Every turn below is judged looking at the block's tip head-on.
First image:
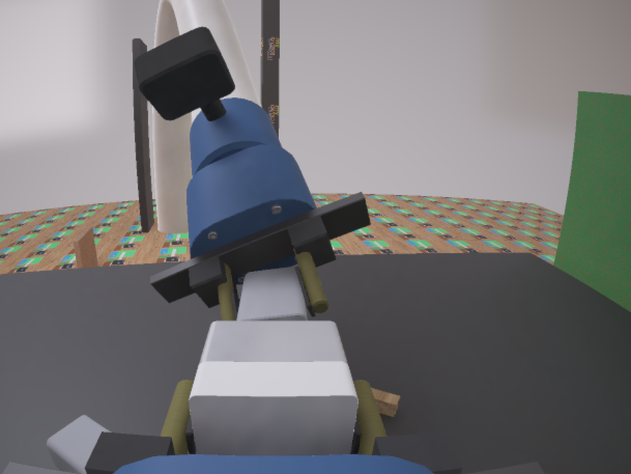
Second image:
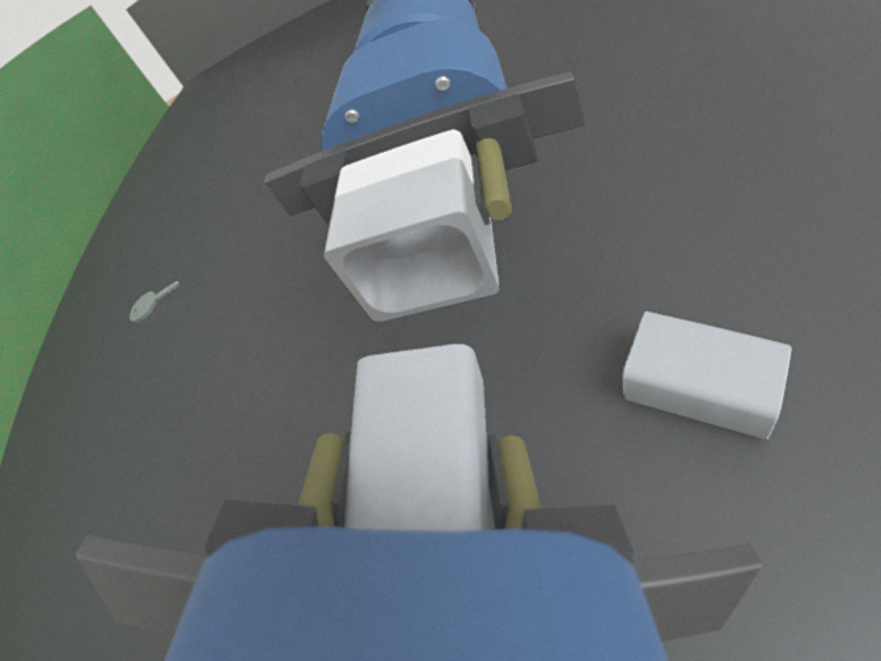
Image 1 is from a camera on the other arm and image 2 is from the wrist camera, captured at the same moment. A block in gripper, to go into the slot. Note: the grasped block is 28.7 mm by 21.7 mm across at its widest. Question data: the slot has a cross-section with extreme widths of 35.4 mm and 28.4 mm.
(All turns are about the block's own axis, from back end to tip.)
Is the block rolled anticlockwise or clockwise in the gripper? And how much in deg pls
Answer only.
clockwise, 15°
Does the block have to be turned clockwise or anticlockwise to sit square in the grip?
anticlockwise
